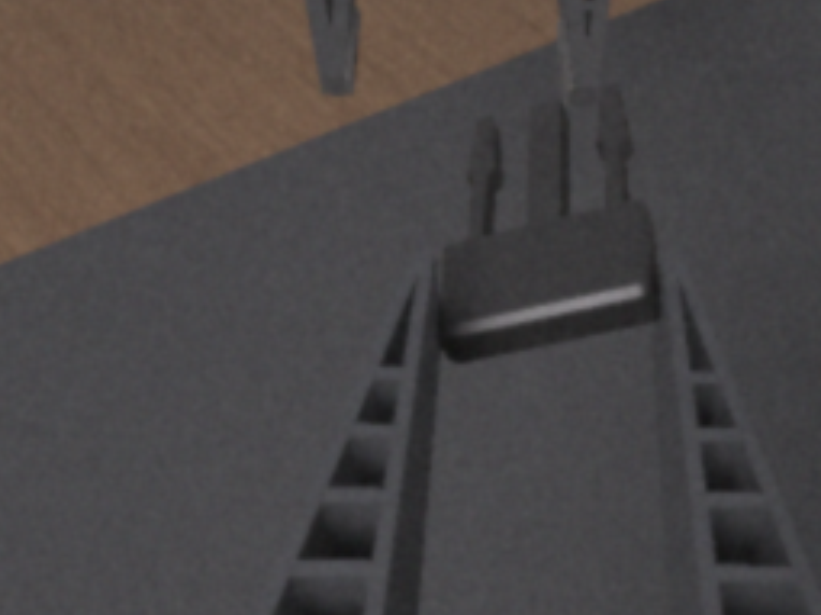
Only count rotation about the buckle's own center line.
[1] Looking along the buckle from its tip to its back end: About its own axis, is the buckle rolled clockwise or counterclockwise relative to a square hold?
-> clockwise

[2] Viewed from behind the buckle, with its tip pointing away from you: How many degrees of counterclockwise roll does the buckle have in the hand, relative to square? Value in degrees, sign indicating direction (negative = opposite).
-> +19

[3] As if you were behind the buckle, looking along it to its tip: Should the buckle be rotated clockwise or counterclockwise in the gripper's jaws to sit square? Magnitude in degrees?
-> clockwise, 19 degrees

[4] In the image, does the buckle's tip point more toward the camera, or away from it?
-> away
